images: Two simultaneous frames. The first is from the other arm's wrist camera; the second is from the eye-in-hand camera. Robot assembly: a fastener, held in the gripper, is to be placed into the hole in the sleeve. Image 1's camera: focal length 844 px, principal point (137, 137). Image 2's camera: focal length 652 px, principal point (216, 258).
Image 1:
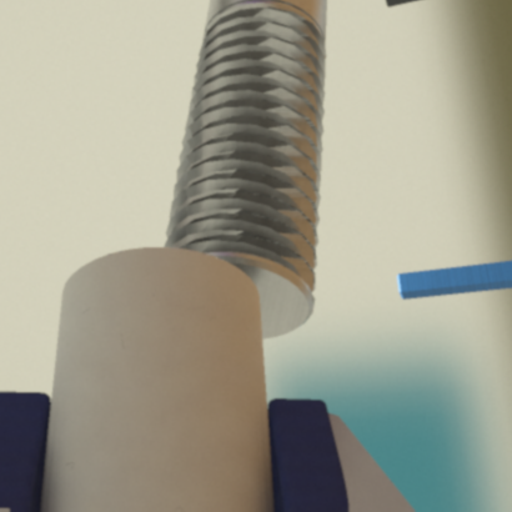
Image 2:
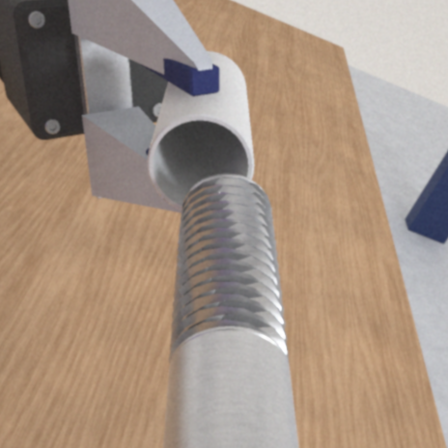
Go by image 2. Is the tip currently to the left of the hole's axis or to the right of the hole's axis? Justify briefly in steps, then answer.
Tip at (226, 210), hole at (200, 166)
Gap along the axis ≈ 2.7 mm
Pushed straight in, it lands at (226, 205)
Its miss has a component of 26.8 px to the right
Scale that way ≈ 4.59 px/mm
Offset = 26.8 / 4.59 = 5.8 mm
Answer: Right
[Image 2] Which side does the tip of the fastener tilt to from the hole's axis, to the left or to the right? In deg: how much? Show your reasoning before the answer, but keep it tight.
Tip at (226, 210)
50 mm back along its center line: (229, 387)
If it were straight, that would be at (226, 354)
The difference has a component of 4.8 px to the right
At about 6.48 px/mm, that's 4.8 / 6.48 = 0.7 mm
Its back end leans asin(0.7 / 50) = 1° that way, so its tip points to the left
Answer: Left, 1 degree
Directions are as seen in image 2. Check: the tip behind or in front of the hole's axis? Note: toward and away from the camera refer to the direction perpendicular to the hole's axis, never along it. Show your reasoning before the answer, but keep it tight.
Image 2: tip at (226, 210), hole at (200, 166)
Image 1: tip at (234, 303), hole at (160, 299)
Let g be the gap along the axis, d the offset away from image 2's camera, and s the offset to the right in image 2
s ≈ 5.8 mm
In image 2 it looks 8.9 mm out along the axis: 0.37 g + 0.93 d - 0.05 s = 8.9
In image 1 it looks -0.3 mm out along the axis: 0.87 g + 0.03 d - 0.49 s = -0.3
Solving: g = 2.6 mm, d = 8.8 mm
Answer: Behind
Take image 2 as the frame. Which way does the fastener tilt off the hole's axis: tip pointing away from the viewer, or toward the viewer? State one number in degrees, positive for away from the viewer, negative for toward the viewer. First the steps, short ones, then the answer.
If it were straight, the fastener would be seen about 26° from end-on
It's seen about 34° from end-on
Its back end leans 34 - 26 = 8° away from the viewer, so its tip points toward the viewer
Answer: -8
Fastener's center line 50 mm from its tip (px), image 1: (264, 33)
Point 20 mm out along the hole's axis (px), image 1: (162, 165)
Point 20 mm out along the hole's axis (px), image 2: (197, 206)
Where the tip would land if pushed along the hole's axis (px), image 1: (235, 323)
